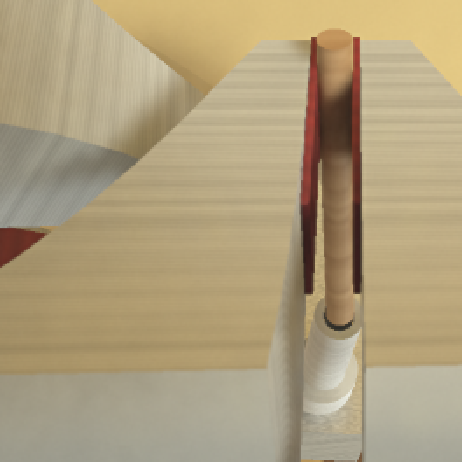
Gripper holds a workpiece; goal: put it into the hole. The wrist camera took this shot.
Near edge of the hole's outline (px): (334, 329)
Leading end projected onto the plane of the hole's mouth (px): (339, 314)
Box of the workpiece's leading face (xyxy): [326, 301, 354, 324]
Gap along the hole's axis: 0.6 mm
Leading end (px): (340, 312)

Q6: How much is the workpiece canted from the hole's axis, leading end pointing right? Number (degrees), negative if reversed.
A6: 11

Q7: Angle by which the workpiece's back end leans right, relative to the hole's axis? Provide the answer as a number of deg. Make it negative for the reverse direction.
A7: -11

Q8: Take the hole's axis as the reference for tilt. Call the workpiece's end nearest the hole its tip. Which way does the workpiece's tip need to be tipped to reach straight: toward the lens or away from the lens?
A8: Away from the lens, by 9°.

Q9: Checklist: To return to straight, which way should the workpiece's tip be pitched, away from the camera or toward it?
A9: The tip should be pitched 9° away from the camera.
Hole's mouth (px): (339, 315)
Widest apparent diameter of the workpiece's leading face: 28 px
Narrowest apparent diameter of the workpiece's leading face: 23 px
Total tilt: 14°
